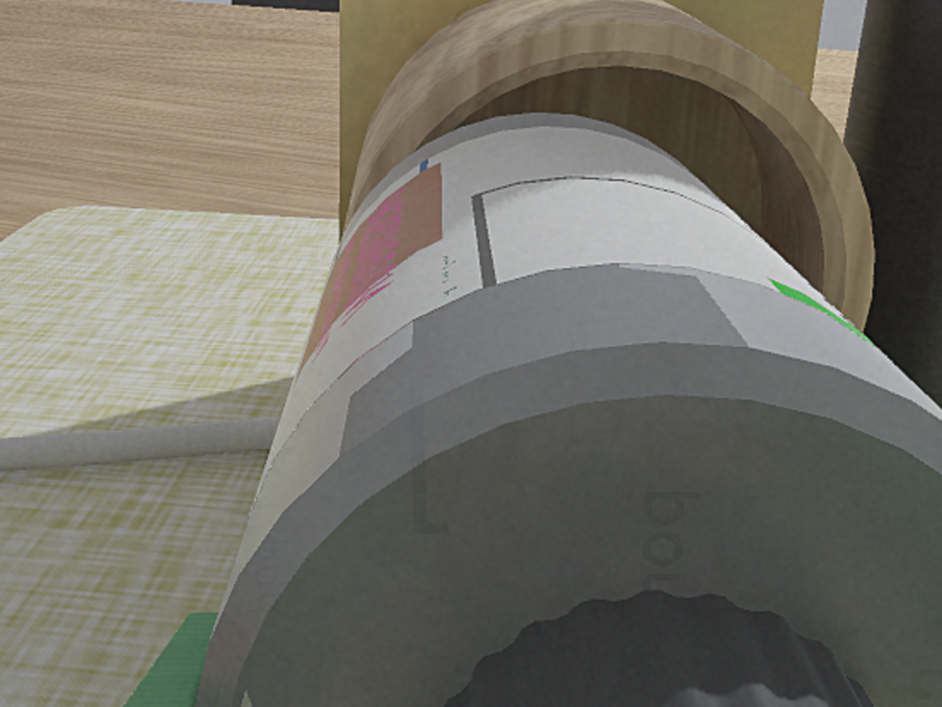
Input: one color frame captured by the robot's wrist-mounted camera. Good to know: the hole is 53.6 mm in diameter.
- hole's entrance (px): (604, 292)
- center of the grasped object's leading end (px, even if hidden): (534, 320)
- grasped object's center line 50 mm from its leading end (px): (581, 509)
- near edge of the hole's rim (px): (540, 81)
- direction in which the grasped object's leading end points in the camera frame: [0.02, -0.29, 0.96]
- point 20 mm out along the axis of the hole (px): (631, 356)
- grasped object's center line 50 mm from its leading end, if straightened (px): (586, 542)
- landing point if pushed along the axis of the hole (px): (533, 315)
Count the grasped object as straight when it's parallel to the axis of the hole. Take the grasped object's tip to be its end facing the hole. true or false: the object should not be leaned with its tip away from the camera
true
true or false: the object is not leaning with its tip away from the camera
false
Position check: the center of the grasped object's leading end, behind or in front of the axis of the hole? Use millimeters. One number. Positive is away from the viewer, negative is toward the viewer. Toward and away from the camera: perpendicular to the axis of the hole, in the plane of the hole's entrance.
0
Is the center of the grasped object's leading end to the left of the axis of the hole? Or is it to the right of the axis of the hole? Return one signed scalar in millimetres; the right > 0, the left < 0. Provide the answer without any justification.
-9
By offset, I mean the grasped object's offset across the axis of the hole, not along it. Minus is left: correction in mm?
9 mm
